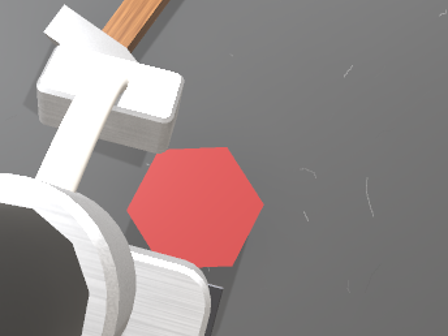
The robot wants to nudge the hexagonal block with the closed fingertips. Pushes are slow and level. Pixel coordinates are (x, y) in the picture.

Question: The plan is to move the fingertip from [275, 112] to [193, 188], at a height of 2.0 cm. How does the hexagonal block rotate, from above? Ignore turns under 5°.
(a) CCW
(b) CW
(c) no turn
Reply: a
